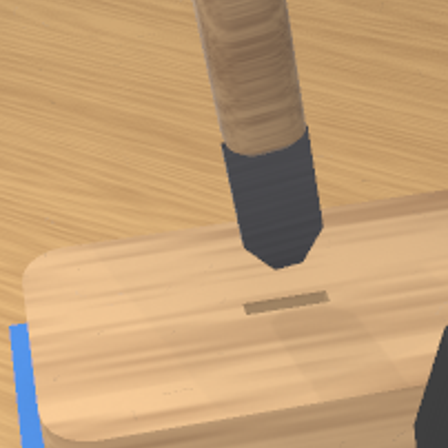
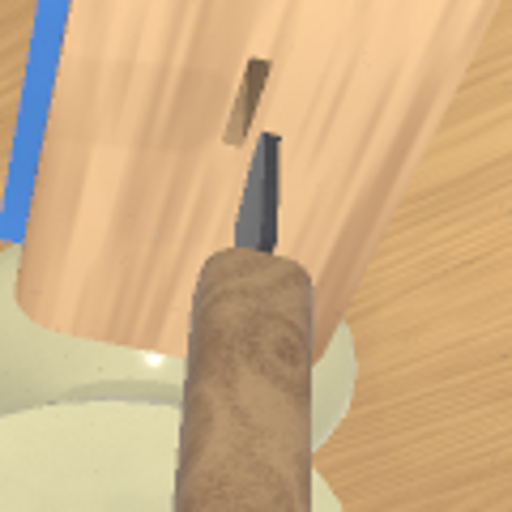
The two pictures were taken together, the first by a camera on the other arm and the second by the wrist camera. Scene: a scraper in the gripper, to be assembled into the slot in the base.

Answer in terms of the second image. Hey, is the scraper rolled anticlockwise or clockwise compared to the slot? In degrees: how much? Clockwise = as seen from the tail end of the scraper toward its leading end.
0 degrees
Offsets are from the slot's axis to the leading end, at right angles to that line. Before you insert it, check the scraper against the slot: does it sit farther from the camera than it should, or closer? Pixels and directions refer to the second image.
Farther
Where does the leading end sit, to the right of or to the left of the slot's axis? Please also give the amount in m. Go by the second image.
0.0024 m right
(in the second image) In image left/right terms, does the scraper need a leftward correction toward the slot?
Yes
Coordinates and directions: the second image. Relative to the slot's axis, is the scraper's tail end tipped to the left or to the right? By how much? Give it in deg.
0 degrees
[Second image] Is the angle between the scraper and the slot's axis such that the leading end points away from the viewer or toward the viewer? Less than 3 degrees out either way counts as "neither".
Away
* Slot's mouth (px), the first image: (286, 302)
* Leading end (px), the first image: (288, 264)
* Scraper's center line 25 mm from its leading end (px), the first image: (269, 164)
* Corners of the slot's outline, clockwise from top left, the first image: (242, 303), (325, 290), (330, 301), (246, 315)
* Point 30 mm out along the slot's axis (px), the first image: (287, 178)
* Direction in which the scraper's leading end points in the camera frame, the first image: [0.19, 0.75, 0.64]
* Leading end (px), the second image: (259, 147)
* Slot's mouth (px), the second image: (246, 103)
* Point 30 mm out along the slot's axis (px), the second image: (235, 253)
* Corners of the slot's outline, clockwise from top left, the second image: (249, 56), (272, 62), (242, 148), (220, 142)
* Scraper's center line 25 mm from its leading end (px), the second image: (253, 254)
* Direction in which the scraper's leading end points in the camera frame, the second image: [0.04, -0.74, 0.67]
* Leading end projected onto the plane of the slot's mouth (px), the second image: (261, 113)
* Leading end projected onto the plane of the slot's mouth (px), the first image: (287, 293)
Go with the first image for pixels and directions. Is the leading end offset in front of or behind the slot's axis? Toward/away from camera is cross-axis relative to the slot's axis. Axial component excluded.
Behind
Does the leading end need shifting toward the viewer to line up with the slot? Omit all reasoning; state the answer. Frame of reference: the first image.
Yes
